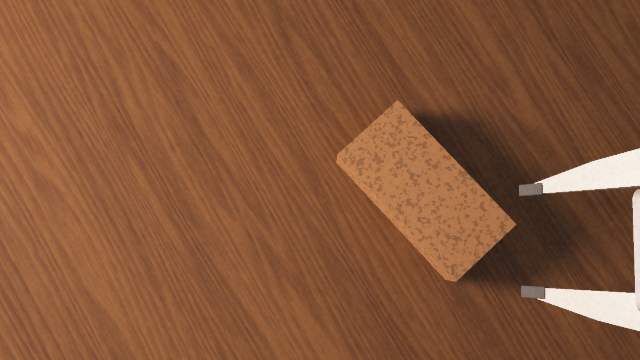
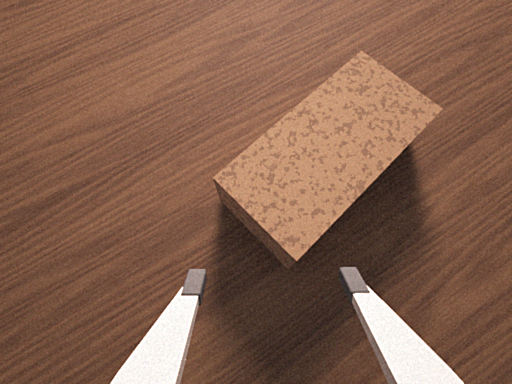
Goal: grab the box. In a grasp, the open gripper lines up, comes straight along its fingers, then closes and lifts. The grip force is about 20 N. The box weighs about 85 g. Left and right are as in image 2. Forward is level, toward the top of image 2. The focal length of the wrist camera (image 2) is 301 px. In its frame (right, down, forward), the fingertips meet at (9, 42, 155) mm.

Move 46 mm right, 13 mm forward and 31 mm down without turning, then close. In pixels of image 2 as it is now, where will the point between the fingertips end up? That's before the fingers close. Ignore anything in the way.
(343, 257)

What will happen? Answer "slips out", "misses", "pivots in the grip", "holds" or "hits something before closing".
hits something before closing
